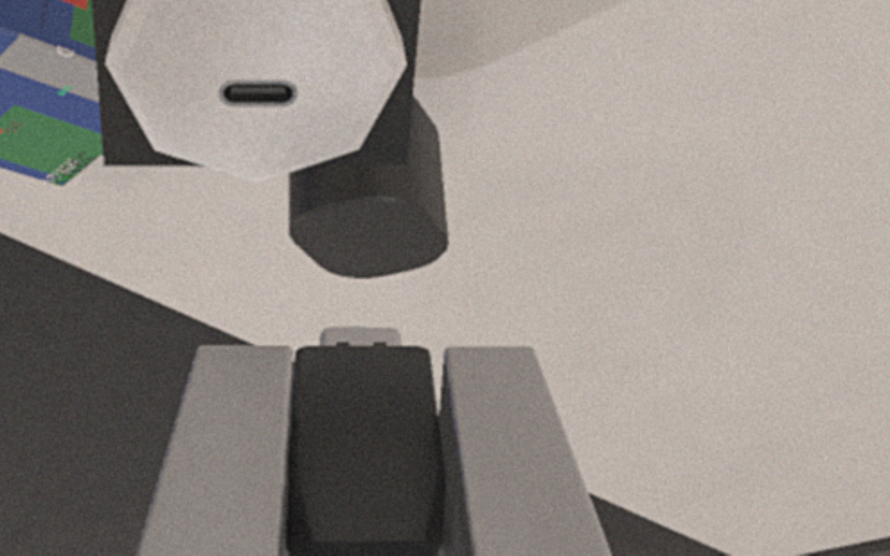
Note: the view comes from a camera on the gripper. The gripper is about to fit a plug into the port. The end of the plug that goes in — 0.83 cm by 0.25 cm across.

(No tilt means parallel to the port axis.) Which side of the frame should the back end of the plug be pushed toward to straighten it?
Right

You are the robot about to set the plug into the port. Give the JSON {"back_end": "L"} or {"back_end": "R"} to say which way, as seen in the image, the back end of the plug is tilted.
{"back_end": "L"}

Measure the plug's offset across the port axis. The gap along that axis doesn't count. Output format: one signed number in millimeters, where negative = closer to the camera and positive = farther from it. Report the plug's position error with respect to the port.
6.2

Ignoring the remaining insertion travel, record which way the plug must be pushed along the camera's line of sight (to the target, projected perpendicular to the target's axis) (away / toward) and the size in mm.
Toward, 6.2 mm

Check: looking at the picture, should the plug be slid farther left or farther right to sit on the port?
Farther left

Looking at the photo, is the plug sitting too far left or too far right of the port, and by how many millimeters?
Too far right, 10.5 mm

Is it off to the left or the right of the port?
right

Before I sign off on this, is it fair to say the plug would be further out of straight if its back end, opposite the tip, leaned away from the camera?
No
